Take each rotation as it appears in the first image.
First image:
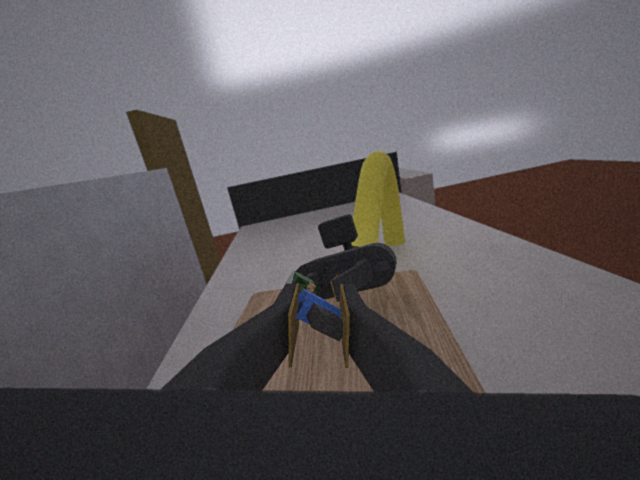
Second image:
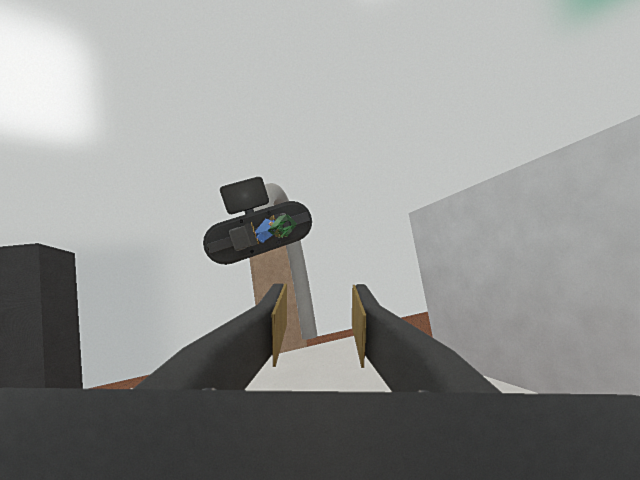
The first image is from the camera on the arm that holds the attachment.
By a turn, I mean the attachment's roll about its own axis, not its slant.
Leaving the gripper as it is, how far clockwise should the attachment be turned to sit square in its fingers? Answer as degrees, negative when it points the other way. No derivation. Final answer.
-31
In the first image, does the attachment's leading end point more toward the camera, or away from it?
away
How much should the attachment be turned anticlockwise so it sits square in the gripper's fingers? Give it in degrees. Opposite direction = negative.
31
